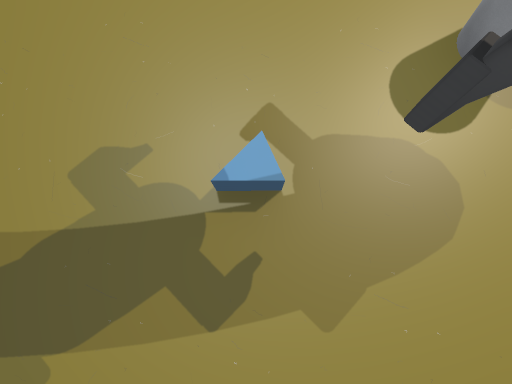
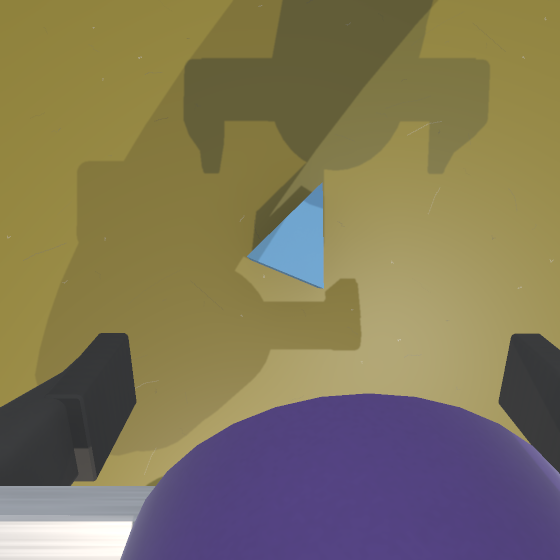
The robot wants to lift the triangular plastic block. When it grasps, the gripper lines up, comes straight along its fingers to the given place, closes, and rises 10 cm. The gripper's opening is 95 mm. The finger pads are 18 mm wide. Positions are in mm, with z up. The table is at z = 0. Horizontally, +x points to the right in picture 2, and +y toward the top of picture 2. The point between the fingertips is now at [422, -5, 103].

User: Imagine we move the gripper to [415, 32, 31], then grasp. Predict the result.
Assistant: It slips out as the fingers close.

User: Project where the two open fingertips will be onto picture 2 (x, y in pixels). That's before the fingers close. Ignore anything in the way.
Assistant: [174, 250] and [399, 250]

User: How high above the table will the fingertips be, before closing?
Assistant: 31 mm

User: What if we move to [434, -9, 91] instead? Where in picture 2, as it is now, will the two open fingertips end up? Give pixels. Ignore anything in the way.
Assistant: [190, 377] and [524, 377]

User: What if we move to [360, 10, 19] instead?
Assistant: [57, 300] and [268, 300]
